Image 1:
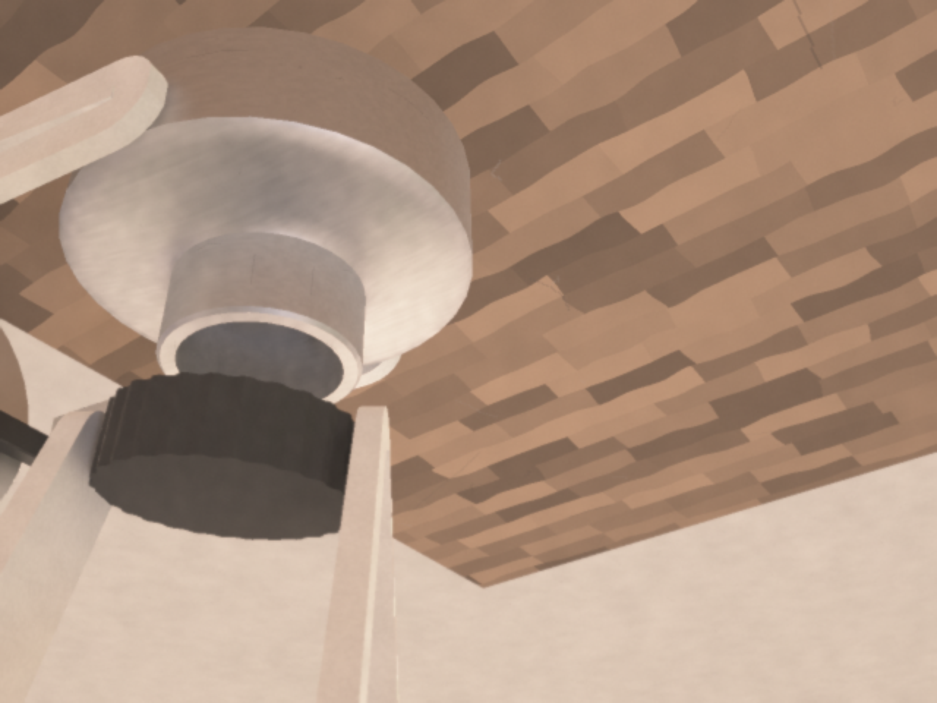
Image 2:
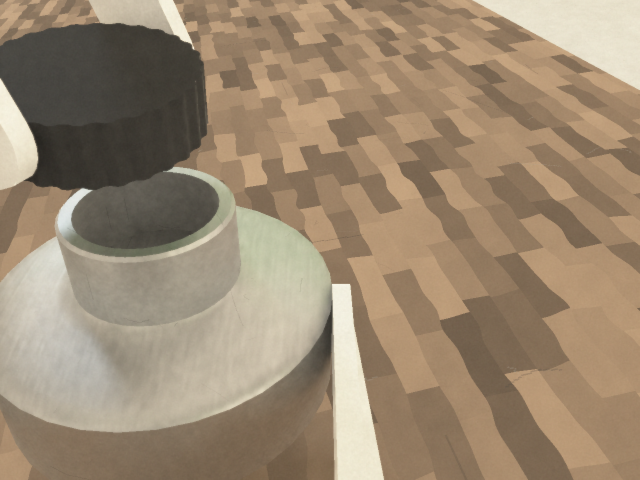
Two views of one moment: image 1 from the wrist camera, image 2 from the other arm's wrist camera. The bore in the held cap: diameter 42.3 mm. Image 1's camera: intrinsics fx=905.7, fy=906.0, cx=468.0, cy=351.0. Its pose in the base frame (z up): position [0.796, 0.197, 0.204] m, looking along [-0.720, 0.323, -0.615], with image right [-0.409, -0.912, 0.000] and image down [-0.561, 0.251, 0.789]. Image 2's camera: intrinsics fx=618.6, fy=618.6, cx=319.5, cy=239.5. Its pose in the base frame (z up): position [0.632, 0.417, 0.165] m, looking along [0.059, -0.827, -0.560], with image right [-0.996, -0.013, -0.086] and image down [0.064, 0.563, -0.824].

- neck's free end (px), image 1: (260, 368)
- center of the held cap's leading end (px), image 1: (240, 428)
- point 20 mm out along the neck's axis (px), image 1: (249, 458)
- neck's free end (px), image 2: (146, 206)
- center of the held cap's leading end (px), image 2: (101, 127)
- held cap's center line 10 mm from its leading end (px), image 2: (92, 85)
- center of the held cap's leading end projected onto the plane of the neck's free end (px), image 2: (117, 198)
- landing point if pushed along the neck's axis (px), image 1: (251, 345)
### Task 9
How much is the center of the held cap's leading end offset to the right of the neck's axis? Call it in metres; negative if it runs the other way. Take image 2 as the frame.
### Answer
-0.0061
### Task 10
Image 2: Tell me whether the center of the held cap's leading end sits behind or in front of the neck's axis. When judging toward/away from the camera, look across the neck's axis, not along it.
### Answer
behind
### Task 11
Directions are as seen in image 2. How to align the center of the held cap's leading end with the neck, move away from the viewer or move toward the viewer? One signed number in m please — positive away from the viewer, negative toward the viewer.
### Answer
-0.0059
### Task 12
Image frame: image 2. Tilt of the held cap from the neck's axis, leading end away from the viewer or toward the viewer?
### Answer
away
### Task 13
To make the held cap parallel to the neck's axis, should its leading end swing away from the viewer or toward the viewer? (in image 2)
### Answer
toward
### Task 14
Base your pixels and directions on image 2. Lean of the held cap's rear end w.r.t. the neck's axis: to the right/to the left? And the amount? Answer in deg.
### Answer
1° right
